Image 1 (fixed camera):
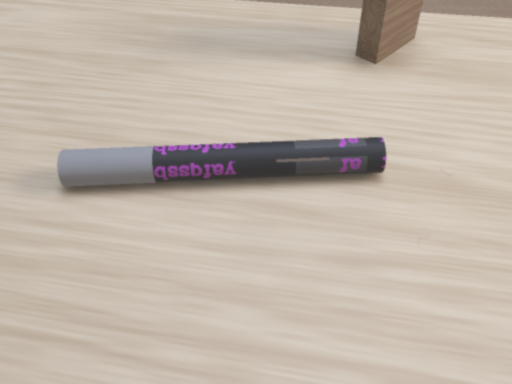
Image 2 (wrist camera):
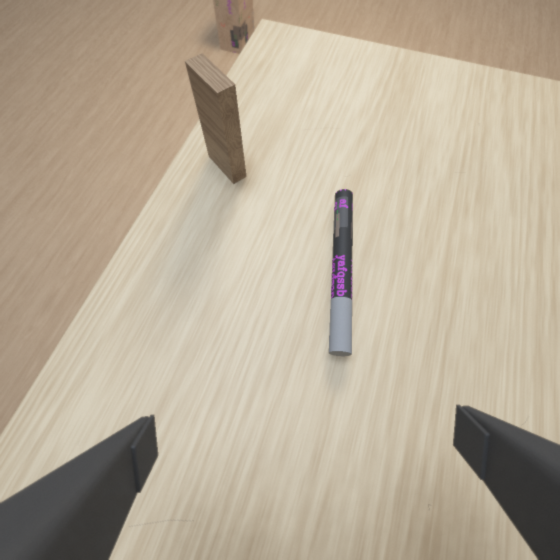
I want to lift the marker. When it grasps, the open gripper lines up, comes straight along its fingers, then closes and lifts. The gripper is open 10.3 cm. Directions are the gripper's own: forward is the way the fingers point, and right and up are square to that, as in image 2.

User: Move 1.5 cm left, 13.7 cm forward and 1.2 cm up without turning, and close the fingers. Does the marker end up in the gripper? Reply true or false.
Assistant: false

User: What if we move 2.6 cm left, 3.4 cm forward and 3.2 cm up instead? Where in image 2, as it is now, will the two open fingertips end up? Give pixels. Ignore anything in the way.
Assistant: [116, 318] and [358, 311]

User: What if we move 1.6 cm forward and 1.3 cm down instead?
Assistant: [173, 438] and [430, 429]
